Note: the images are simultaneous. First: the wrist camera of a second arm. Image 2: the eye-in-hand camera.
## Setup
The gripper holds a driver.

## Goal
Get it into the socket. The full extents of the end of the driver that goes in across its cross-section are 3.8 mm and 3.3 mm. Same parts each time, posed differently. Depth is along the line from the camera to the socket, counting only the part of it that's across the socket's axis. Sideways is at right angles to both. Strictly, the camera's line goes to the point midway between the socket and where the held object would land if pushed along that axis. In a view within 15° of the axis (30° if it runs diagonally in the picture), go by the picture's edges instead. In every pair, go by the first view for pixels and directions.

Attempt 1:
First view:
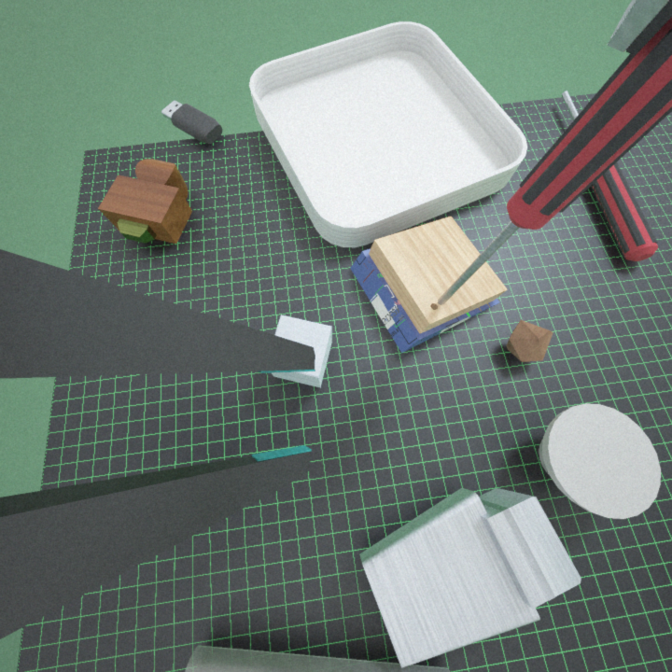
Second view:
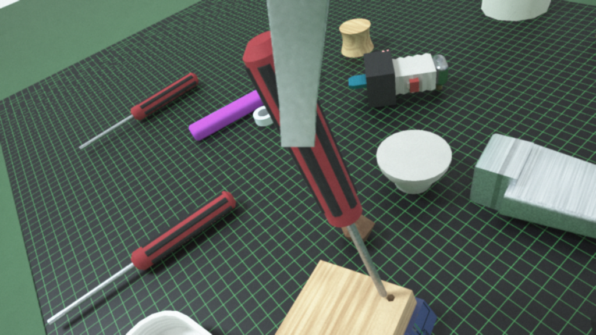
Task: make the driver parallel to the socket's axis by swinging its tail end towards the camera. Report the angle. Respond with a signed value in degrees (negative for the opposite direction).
0

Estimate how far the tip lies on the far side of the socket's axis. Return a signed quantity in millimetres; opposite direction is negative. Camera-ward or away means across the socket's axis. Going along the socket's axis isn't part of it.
3

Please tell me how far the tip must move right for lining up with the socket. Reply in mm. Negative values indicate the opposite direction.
-1

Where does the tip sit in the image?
(440, 302)

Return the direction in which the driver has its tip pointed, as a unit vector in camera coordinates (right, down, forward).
[-0.18, 0.41, 0.89]

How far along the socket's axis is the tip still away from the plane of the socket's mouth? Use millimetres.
2 mm

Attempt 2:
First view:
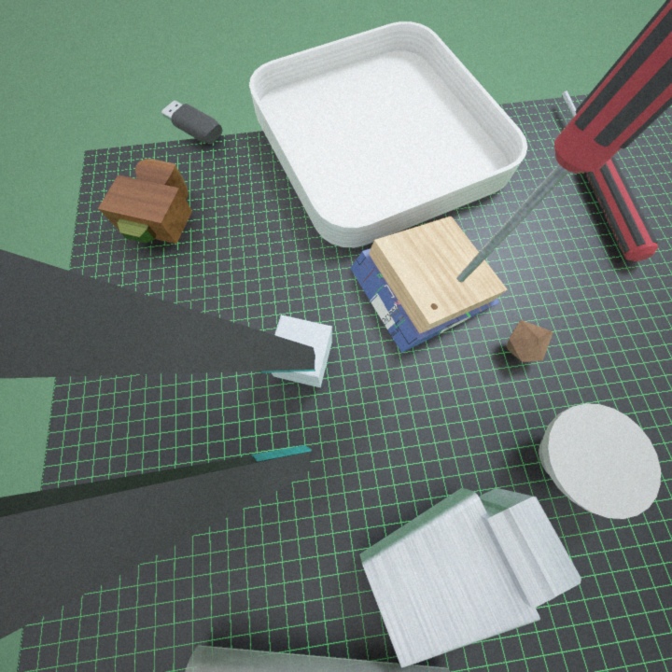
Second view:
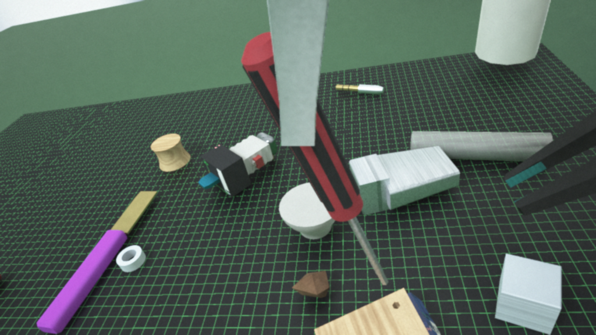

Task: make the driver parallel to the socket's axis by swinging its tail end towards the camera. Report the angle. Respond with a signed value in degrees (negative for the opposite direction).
1

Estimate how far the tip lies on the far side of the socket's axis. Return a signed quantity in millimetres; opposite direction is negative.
0

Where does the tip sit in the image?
(460, 279)

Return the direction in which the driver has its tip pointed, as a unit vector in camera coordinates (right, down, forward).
[-0.19, 0.42, 0.89]

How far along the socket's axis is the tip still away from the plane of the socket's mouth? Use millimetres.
25 mm
